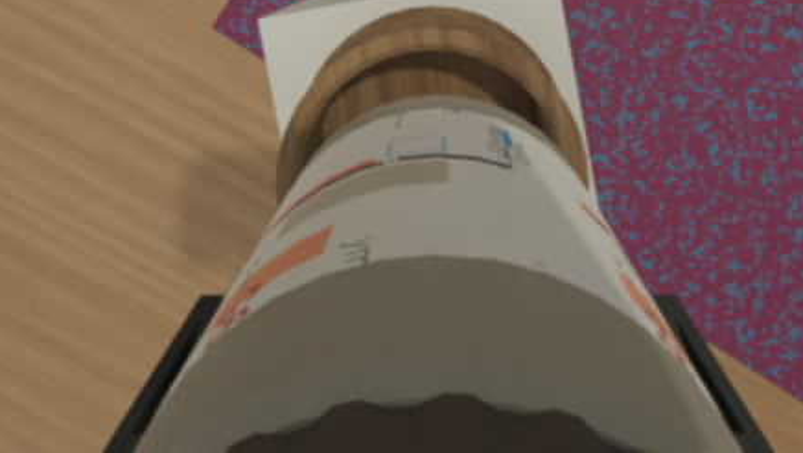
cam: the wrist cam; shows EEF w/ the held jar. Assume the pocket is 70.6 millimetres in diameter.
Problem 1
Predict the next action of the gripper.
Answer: It's lined up and straight, so push it straight in.
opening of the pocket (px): [432, 184]
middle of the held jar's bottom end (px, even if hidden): [438, 249]
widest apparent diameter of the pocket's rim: 267 px
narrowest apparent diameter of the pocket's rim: 263 px
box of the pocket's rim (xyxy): [299, 51, 565, 316]
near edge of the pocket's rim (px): [433, 51]
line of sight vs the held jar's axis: 25°
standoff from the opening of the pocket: 37 mm
